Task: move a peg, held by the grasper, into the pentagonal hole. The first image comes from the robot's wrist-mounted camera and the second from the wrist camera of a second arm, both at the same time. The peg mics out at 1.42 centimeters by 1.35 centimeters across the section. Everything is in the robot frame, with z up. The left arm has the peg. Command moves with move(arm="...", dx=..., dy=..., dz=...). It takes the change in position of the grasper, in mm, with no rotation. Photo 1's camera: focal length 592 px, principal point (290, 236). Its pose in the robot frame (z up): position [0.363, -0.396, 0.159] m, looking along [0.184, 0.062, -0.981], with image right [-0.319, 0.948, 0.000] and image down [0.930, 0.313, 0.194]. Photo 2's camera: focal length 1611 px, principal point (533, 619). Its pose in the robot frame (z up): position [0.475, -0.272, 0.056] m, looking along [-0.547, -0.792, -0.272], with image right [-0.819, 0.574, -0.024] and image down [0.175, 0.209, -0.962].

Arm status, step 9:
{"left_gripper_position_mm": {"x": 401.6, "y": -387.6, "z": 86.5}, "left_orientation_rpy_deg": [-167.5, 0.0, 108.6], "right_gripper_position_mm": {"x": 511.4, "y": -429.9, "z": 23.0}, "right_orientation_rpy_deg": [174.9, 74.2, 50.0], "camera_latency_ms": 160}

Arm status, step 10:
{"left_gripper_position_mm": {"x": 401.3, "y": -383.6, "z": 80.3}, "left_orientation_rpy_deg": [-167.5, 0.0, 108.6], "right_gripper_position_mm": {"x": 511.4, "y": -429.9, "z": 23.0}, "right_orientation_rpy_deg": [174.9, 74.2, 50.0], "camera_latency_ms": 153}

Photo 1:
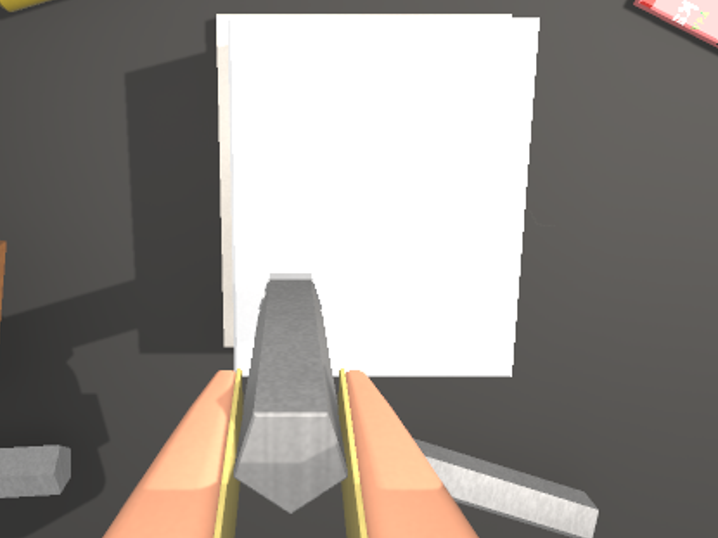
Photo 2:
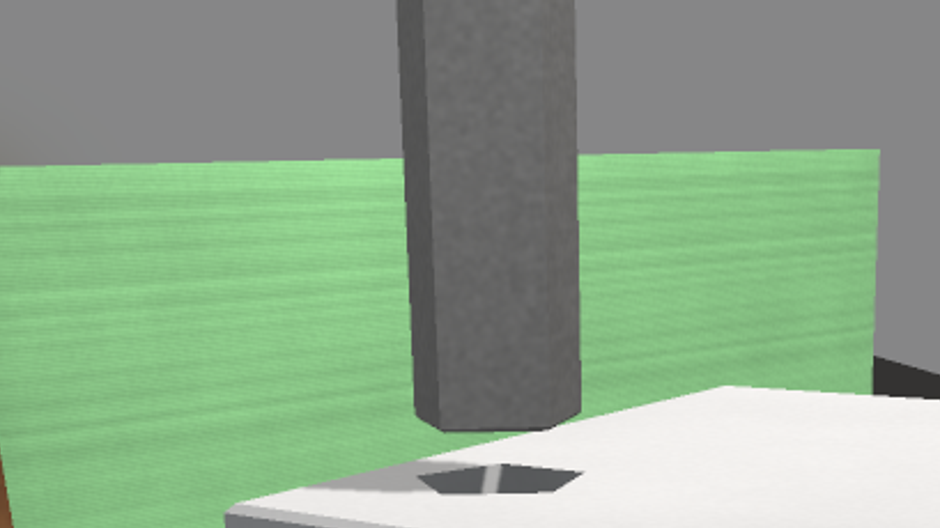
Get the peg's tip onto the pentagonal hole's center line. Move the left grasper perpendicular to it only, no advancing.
move(arm="left", dx=0.0, dy=0.0, dz=0.0)
